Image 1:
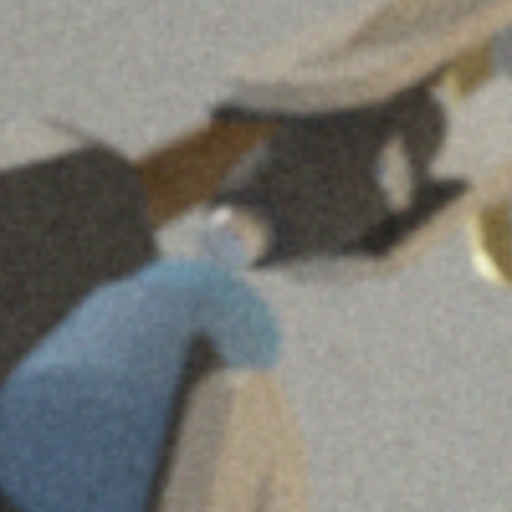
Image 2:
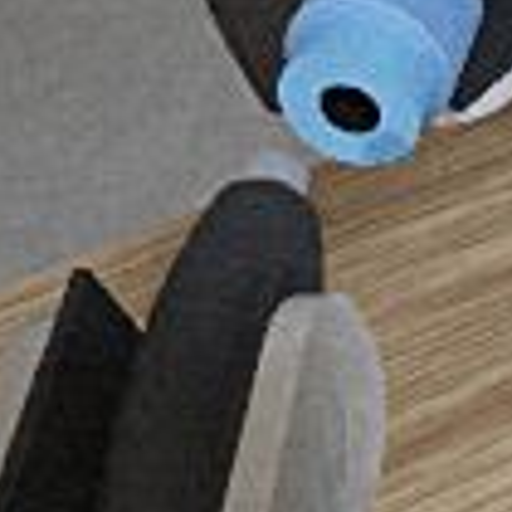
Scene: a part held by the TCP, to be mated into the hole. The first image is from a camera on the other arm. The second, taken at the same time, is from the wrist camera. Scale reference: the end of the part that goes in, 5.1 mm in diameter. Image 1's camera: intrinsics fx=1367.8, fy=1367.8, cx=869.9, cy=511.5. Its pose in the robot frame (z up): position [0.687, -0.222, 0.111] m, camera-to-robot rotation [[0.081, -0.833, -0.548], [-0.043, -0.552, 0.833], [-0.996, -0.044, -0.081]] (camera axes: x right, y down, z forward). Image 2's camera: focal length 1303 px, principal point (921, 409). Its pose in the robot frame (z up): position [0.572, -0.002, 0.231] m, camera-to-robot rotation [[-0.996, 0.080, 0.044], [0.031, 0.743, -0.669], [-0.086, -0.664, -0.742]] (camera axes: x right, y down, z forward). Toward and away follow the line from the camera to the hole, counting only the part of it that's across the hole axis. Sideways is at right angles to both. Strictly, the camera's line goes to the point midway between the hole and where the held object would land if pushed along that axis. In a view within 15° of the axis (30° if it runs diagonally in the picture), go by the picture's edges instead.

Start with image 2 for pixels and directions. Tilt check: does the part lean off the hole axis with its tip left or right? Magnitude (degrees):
left, 8.6°

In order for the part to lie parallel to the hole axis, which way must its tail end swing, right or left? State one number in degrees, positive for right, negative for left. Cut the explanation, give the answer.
-8.6

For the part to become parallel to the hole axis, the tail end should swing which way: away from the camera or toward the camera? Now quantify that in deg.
toward, 6.8°

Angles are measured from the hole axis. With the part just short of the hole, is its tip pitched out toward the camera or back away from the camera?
Out toward the camera
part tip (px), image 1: (220, 248)
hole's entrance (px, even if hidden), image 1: (202, 328)
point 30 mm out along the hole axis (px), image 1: (298, 203)
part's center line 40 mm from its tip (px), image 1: (396, 131)
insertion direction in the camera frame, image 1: [0.07, 0.55, -0.83]
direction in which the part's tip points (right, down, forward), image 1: [-0.12, 0.51, -0.85]
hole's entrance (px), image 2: (349, 109)
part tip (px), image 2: (279, 170)
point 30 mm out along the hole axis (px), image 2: (249, 318)
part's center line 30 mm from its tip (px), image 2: (206, 454)
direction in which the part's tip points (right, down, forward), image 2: [-0.08, -0.84, 0.54]
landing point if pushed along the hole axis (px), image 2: (317, 95)
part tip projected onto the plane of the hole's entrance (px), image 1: (175, 302)
